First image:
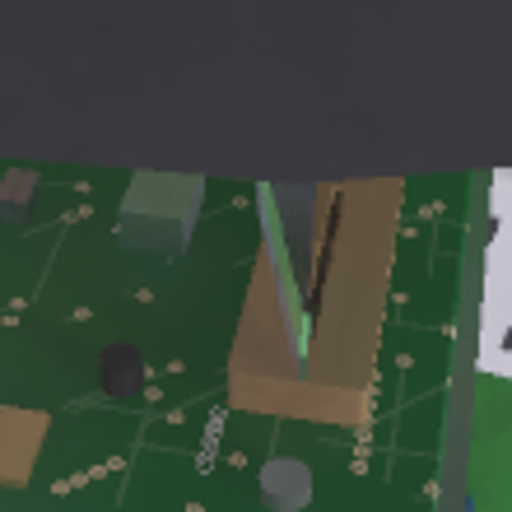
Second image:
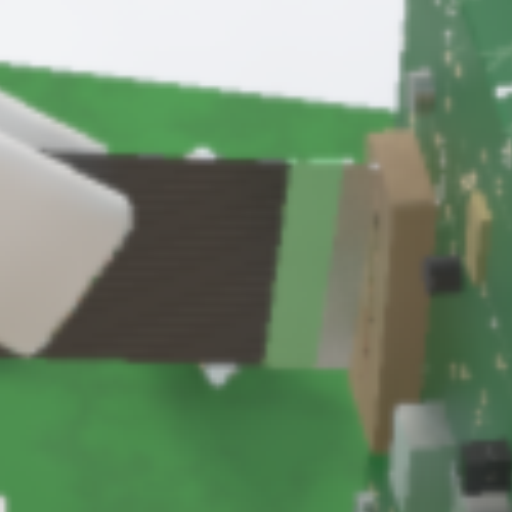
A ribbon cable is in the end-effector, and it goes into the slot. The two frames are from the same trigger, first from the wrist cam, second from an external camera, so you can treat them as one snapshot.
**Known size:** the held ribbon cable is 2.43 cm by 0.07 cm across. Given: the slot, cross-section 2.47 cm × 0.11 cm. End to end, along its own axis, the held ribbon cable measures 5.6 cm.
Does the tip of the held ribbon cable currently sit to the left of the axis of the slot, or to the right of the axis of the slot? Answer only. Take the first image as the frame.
Left
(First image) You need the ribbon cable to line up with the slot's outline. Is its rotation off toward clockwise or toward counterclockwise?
It's off toward counterclockwise.
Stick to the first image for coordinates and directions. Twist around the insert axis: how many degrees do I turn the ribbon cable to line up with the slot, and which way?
20°, clockwise
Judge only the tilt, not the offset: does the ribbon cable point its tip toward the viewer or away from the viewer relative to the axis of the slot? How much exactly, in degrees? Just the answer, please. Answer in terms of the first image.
Away, 9°
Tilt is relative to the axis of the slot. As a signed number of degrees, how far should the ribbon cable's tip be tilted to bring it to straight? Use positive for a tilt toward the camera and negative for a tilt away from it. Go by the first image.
+9°
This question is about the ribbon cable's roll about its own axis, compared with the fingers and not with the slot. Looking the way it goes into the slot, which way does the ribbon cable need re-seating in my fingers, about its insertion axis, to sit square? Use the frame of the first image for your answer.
Clockwise
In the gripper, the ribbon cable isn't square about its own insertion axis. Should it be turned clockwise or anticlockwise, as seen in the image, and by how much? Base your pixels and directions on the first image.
clockwise, 11°
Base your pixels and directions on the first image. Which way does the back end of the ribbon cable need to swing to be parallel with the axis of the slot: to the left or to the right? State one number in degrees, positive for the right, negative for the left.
+1
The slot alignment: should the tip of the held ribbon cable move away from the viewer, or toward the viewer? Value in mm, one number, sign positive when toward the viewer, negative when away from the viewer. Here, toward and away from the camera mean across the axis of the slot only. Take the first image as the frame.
-7
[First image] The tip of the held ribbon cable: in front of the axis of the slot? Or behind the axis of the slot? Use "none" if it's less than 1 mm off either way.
In front
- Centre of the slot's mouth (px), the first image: (324, 258)
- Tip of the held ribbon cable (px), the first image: (279, 284)
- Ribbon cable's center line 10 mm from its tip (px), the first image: (281, 216)
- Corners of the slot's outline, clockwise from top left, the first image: (334, 188), (344, 189), (312, 337), (301, 336)
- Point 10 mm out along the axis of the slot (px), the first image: (331, 181)
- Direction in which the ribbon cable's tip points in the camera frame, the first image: [-0.03, 0.72, 0.70]
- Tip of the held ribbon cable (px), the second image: (363, 267)
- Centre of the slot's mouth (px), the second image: (370, 296)
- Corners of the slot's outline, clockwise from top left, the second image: (375, 208), (377, 215), (364, 380), (362, 374)
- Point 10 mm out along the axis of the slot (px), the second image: (283, 303)
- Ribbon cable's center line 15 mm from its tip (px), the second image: (233, 262)
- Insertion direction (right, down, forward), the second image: [0.99, -0.09, 0.11]
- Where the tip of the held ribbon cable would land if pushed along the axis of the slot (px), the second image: (381, 265)
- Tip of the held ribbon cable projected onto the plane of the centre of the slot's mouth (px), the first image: (278, 300)
